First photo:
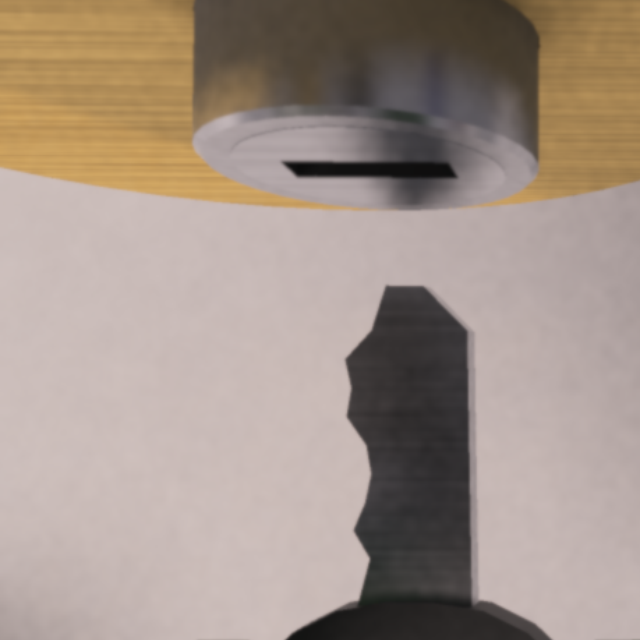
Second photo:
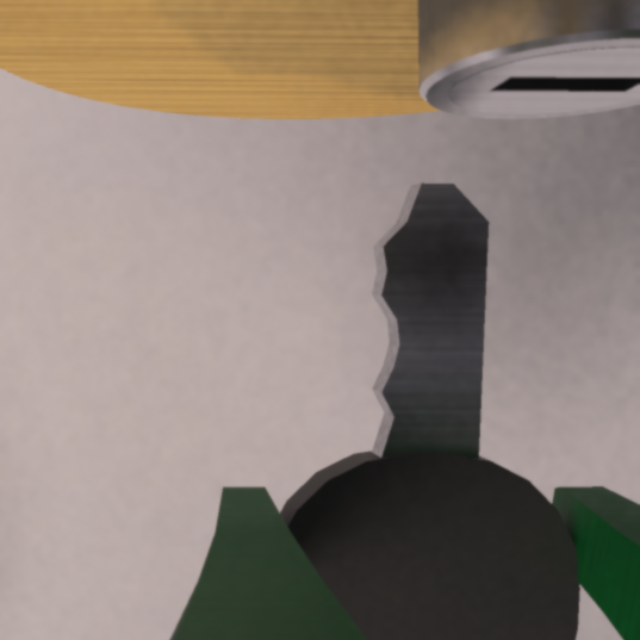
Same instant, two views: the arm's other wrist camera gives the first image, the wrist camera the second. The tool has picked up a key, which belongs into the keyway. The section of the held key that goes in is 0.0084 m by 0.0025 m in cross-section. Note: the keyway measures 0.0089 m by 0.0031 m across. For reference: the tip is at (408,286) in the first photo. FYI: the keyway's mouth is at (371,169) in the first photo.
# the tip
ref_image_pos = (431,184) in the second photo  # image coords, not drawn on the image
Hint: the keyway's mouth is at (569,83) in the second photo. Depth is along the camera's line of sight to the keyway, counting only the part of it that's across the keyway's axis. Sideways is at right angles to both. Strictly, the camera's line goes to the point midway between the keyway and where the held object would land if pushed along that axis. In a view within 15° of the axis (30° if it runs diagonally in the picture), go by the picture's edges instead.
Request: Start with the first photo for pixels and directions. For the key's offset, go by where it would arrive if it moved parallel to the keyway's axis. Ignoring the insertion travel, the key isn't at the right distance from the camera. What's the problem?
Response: It's too far from the camera.
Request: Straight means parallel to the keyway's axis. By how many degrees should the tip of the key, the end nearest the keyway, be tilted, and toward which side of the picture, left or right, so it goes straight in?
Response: 2° to the right
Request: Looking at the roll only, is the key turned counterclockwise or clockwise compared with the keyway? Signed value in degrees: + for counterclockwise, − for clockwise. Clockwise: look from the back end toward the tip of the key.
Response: +1
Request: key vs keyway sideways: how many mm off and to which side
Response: 2 mm, right
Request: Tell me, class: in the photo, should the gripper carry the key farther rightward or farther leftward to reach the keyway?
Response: It should carry it farther leftward.
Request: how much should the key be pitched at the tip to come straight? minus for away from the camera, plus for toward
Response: -7°
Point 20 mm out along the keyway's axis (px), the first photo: (368,536)
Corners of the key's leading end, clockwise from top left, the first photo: (385,285), (423,285), (431,288), (395,288)
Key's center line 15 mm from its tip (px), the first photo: (413,505)
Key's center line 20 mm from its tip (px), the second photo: (422,431)
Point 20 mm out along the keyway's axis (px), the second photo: (574,397)
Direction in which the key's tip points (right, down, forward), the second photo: [0.00, -1.00, -0.10]
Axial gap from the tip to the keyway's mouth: 3 mm
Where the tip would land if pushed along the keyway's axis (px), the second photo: (431,149)
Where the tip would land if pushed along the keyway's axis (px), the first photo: (409,245)
